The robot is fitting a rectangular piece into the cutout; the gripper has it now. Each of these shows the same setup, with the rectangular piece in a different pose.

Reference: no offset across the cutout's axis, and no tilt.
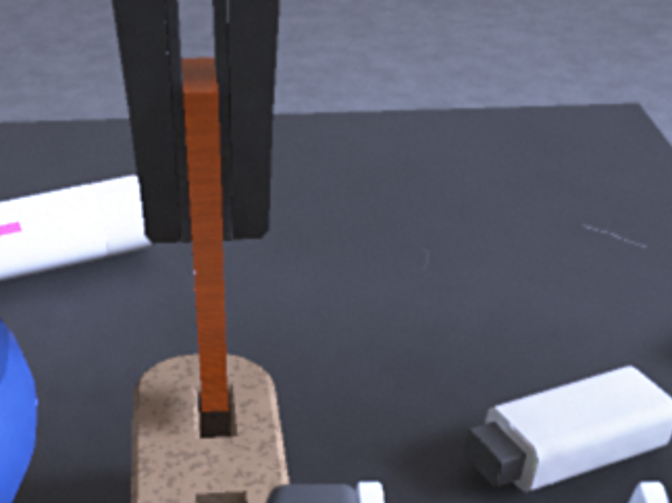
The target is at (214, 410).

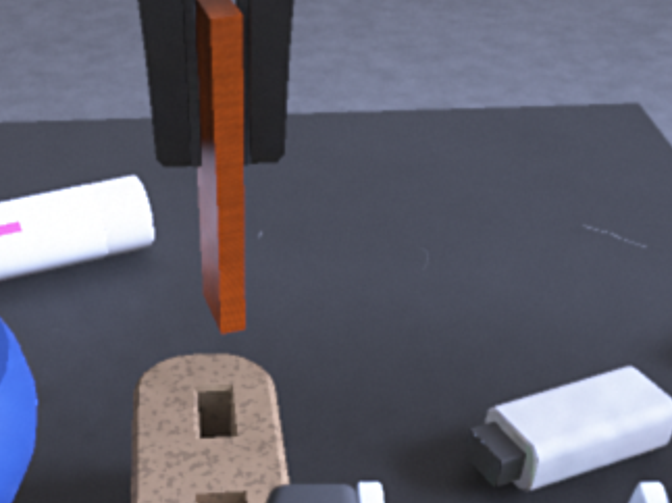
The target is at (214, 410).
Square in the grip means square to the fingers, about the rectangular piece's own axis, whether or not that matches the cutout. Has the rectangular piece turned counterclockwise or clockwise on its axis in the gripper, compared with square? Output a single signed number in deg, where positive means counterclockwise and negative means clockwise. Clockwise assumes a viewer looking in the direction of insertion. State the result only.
12.5
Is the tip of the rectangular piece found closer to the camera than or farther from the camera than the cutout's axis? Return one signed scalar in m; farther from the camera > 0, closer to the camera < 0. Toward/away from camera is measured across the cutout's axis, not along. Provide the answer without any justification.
0.018
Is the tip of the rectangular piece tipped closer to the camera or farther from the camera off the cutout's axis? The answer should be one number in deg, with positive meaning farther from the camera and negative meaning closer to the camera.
3.3
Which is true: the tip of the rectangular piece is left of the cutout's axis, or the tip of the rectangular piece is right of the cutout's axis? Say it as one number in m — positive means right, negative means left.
0.003
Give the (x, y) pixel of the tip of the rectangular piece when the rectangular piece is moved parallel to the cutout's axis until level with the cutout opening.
(225, 358)

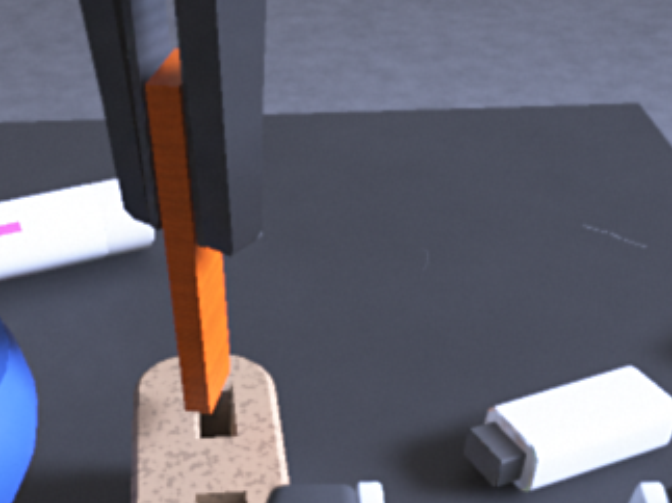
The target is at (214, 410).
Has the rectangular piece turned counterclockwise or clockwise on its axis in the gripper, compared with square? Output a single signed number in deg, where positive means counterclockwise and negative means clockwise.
24.3
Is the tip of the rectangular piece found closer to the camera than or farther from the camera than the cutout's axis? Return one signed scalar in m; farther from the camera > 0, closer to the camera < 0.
-0.004
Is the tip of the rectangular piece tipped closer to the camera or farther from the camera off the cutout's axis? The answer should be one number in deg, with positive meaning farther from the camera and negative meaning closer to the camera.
0.1
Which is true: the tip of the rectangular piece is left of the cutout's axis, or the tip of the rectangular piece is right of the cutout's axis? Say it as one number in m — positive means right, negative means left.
-0.001
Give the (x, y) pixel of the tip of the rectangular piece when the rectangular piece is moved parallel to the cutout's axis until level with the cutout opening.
(209, 423)

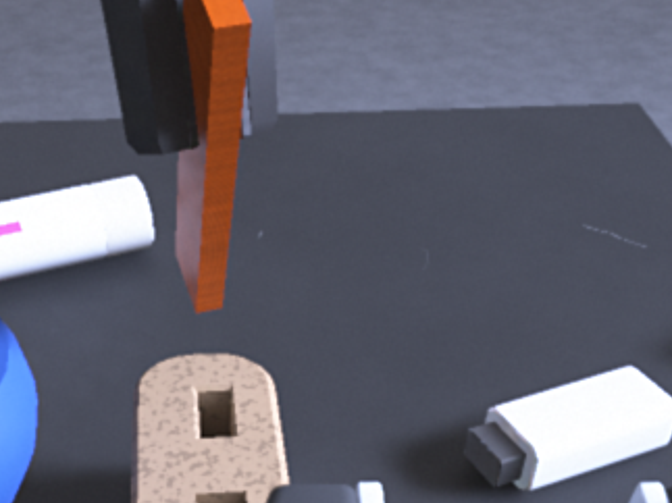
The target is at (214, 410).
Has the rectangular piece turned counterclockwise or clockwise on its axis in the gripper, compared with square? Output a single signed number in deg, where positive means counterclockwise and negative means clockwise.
-21.5
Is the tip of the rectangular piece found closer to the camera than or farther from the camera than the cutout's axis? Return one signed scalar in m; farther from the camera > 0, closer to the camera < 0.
0.007
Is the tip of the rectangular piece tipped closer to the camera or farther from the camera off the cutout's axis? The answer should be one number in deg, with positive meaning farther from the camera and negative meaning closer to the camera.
21.0
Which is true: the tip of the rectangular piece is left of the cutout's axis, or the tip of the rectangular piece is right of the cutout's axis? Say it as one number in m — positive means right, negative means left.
-0.002
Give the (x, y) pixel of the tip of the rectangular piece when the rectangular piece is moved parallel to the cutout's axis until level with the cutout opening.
(204, 390)

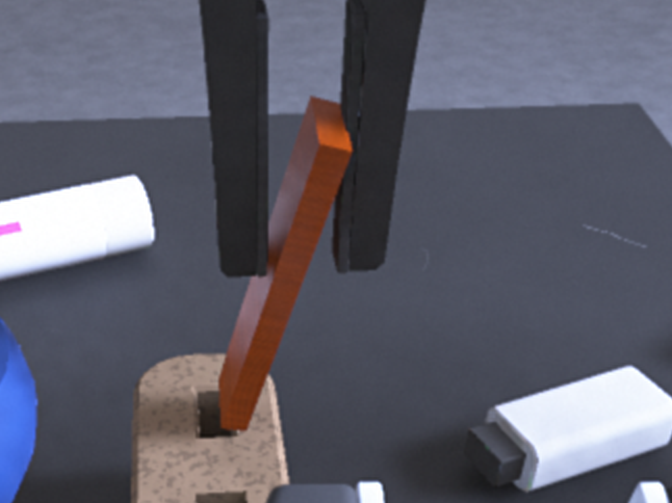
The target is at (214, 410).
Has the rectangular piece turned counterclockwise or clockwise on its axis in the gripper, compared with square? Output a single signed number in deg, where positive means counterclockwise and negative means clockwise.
-0.8
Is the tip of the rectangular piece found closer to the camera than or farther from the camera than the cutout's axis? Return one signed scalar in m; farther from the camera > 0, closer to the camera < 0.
-0.003
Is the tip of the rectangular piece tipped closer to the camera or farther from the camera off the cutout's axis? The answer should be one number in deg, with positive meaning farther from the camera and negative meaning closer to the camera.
5.6
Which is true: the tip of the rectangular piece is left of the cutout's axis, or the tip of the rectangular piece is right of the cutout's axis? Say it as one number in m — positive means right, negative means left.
0.003
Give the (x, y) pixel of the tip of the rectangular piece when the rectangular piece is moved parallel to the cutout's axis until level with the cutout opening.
(232, 418)

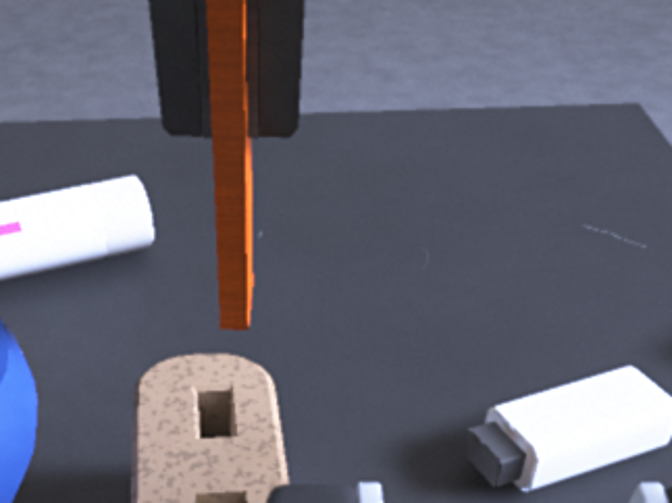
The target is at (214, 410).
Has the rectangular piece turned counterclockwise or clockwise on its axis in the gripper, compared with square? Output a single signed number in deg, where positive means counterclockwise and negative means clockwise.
0.0
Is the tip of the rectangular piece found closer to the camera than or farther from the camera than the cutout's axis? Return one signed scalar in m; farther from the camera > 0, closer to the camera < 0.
0.000
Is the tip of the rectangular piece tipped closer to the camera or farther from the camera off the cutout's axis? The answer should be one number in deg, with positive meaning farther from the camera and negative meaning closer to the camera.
2.5
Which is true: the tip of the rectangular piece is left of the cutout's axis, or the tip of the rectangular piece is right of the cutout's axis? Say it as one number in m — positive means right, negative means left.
0.005
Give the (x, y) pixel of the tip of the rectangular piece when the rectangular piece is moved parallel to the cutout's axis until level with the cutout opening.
(238, 409)

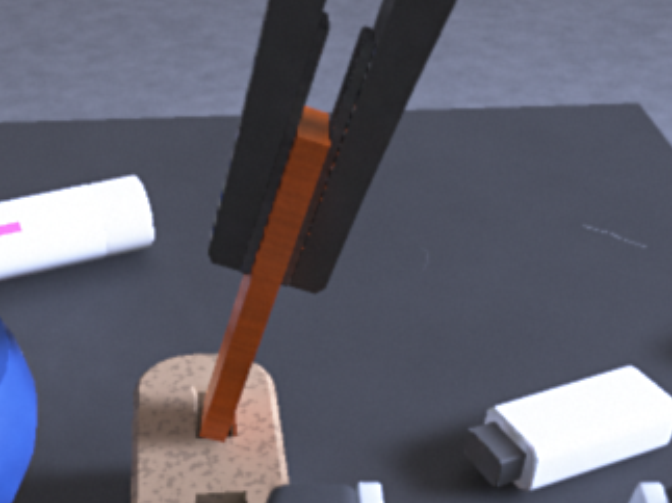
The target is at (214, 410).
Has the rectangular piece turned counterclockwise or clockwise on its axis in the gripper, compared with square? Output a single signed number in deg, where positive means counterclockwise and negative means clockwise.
0.0
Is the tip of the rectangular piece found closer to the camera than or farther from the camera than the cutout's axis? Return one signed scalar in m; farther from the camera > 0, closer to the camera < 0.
-0.004
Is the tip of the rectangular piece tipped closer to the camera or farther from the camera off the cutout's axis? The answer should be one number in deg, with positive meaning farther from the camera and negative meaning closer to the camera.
-1.1
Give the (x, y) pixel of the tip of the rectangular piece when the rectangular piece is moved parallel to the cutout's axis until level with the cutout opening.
(215, 423)

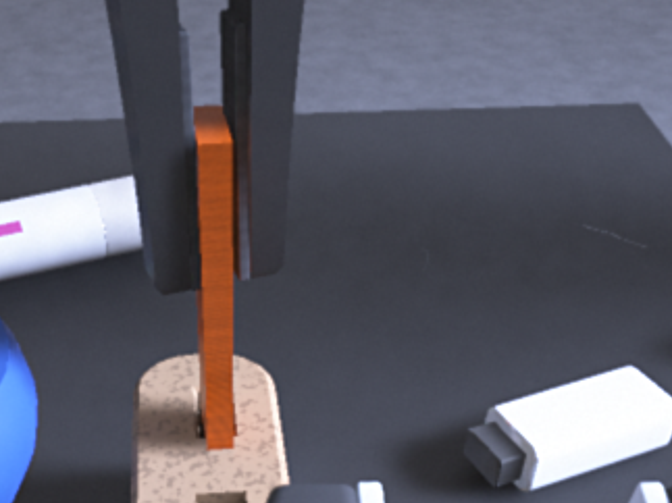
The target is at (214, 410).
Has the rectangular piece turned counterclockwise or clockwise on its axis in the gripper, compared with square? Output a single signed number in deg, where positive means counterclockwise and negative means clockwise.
-11.5
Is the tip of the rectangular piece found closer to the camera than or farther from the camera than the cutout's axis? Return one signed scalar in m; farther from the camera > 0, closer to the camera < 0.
-0.005
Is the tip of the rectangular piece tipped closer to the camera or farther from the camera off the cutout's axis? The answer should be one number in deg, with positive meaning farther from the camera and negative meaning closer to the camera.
0.0
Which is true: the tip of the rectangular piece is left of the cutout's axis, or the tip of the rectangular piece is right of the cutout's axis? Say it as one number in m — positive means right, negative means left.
0.000
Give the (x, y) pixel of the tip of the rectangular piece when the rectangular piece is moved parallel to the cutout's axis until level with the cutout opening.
(216, 427)
